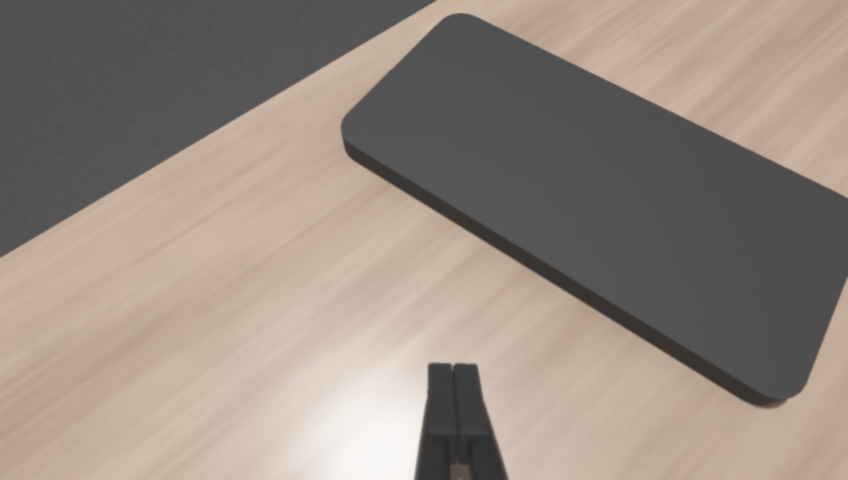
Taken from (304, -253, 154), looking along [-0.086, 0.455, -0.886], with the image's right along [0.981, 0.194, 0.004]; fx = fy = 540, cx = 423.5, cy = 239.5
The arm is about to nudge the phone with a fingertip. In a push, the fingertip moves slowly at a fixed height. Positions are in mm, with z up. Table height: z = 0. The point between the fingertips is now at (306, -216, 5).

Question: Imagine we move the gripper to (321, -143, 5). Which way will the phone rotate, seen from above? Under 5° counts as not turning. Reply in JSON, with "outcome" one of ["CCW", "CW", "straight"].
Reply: {"outcome": "CW"}

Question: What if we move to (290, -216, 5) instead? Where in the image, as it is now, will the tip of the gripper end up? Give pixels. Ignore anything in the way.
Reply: (396, 365)
